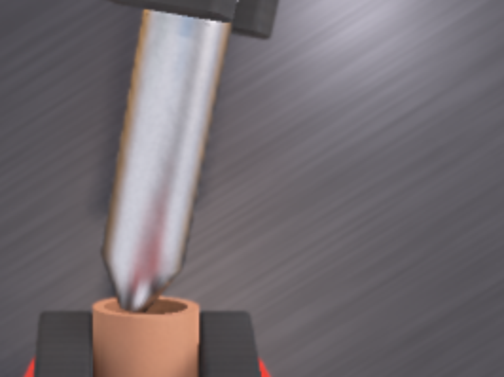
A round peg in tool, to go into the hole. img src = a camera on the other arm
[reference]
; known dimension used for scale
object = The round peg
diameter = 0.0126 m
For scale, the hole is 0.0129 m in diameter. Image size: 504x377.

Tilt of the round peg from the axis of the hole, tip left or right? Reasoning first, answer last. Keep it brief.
Tip at (132, 309)
30 mm back along its center line: (171, 106)
If it were straight, that would be at (133, 102)
The difference has a component of 38.0 px right
At about 7.04 px/mm, that's 38.0 / 7.04 = 5.4 mm
Its tail end leans asin(5.4 / 30) = 10° that way, so its tip points left
=> Left

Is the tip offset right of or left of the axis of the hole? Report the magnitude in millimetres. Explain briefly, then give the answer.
Tip at (132, 309), hole at (145, 306)
Gap along the axis ≈ 0.5 mm
Pushed straight in, it lands at (132, 312)
Its miss has a component of 13.4 px left
Scale that way ≈ 6.63 px/mm
Offset = 13.4 / 6.63 = 2.0 mm
=> Left, 2.0 mm

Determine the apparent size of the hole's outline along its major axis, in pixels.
84 px

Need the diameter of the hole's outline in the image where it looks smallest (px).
17 px

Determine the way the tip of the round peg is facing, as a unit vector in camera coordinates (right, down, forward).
[-0.18, 0.96, 0.23]

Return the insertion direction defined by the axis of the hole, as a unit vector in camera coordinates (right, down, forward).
[0.00, 0.97, 0.23]

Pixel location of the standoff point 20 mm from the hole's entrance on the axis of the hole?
(146, 174)

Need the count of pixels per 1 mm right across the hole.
6.5
